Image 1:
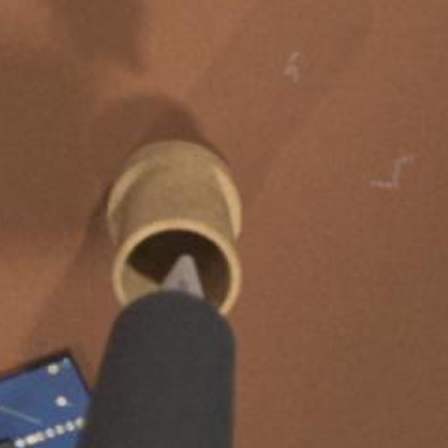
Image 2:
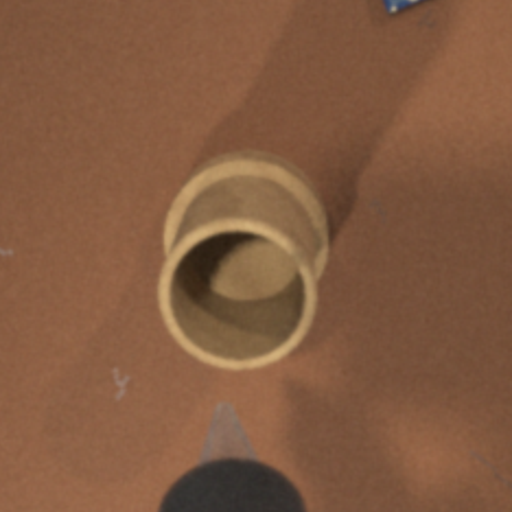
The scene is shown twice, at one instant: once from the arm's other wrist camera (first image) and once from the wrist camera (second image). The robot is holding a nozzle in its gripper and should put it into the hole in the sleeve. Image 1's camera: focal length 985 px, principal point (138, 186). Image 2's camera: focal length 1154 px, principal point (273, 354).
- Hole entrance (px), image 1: (176, 279)
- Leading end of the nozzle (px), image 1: (186, 262)
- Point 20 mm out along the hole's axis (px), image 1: (179, 344)
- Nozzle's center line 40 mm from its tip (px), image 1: (159, 420)
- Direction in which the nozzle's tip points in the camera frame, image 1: [0.11, -0.31, 0.94]
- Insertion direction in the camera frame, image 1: [0.02, -0.35, 0.94]
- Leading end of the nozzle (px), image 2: (224, 409)
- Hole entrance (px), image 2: (237, 296)
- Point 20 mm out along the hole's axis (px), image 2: (228, 355)
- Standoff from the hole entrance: 13.7 mm
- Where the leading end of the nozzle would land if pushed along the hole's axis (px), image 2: (230, 365)
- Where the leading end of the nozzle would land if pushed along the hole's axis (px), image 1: (183, 223)
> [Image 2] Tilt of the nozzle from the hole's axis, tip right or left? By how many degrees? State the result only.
Left, 5 degrees
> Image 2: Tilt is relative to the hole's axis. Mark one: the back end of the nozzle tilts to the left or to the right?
right
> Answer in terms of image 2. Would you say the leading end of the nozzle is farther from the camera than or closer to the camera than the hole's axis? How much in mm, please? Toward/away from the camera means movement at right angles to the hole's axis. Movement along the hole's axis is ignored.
Farther, 9.1 mm
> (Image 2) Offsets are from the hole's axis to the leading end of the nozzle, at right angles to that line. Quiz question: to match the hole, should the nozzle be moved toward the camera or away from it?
Toward it
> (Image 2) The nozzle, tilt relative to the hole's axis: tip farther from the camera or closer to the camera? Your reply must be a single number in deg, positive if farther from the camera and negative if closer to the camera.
-1
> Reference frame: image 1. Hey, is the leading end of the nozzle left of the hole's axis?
No
